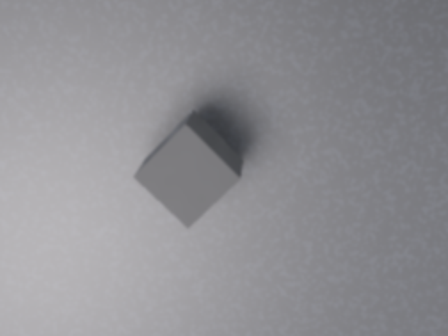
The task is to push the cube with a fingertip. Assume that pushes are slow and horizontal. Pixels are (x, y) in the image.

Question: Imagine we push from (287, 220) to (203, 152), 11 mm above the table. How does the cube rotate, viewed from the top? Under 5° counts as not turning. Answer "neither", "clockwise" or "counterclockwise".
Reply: counterclockwise
